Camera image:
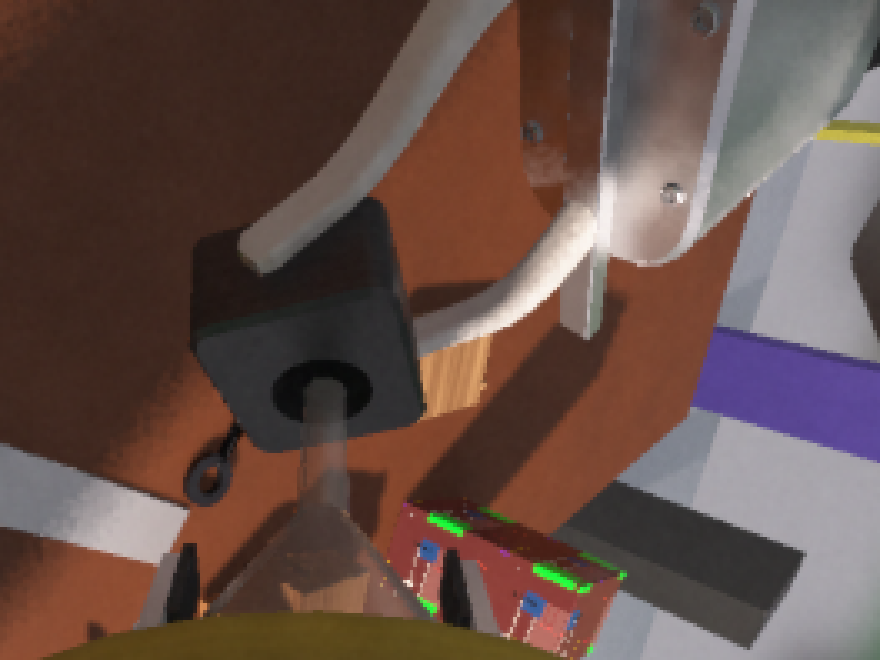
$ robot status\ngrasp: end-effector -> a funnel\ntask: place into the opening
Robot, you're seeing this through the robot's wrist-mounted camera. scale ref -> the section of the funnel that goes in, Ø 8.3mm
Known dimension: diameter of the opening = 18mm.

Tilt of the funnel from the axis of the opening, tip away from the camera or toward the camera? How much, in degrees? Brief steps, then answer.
If it were straight, the funnel would be seen about 51° from end-on
It's seen about 50° from end-on
Its back end leans 51 - 50 = 1° toward the camera, so its tip points away from the camera
So: away, 1°

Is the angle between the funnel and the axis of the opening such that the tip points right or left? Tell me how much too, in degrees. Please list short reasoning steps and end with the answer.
Tip at [325, 390]
30 mm back along its center line: [321, 546]
If it were straight, that would be at [336, 546]
The difference has a component of 14.9 px left
At about 6.6 px/mm, that's 14.9 / 6.6 = 2.3 mm
Its back end leans asin(2.3 / 30) = 4° that way, so its tip points right
So: right, 4°

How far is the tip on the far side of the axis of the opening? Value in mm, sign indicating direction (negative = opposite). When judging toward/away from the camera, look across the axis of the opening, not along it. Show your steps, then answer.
Tip at [325, 390], opening at [322, 394]
Gap along the axis ≈ 2.1 mm
Pushed straight in, it lands at [324, 380]
Its miss has a component of 13.0 px toward the camera
Scale that way ≈ 3.73 px/mm
Offset = 13.0 / 3.73 = 3.5 mm
So: -3.5
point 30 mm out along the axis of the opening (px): [332, 545]
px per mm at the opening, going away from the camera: 3.6
